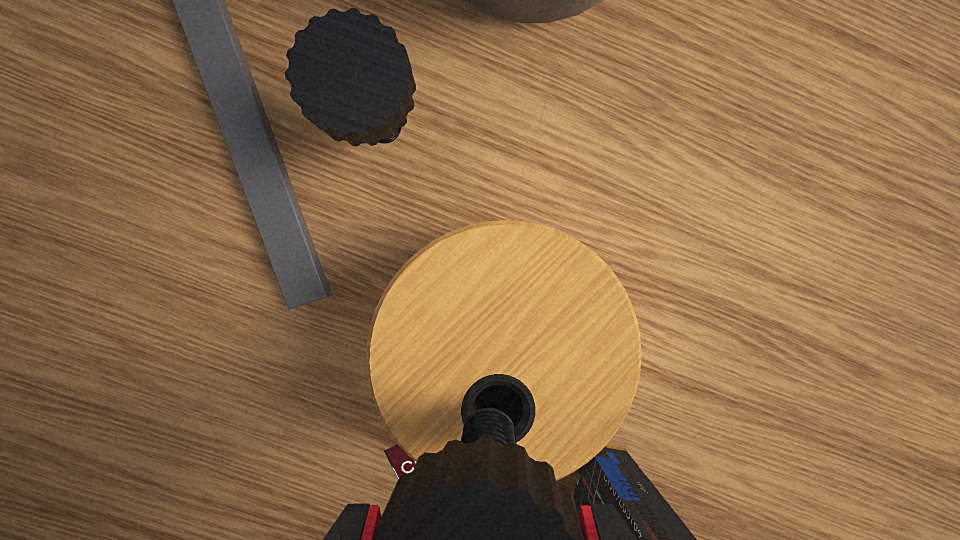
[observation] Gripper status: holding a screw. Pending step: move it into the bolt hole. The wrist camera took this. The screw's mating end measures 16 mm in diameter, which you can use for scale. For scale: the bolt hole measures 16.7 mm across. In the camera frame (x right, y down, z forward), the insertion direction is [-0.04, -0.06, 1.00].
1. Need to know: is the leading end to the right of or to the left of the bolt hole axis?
left
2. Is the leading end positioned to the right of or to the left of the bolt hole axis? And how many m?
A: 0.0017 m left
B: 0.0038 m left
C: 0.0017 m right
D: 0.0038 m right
B
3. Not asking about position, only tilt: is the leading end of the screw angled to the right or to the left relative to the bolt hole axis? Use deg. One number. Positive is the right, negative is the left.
6
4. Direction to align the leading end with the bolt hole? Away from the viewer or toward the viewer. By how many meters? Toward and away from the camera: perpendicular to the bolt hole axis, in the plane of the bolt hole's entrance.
toward, 0.0011 m
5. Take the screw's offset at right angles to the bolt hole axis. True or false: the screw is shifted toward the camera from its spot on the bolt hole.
False
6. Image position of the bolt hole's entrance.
(498,412)
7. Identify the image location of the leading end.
(489,432)
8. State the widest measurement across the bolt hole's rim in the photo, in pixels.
51 px
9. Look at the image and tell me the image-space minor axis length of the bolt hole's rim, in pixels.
49 px
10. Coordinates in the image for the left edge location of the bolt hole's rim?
(473,416)
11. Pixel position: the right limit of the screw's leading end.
(513,428)
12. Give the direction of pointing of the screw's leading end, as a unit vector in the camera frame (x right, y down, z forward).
[0.06, -0.07, 1.00]
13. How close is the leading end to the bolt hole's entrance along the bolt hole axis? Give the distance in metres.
0.0096 m
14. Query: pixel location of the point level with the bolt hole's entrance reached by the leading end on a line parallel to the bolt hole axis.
(487,417)
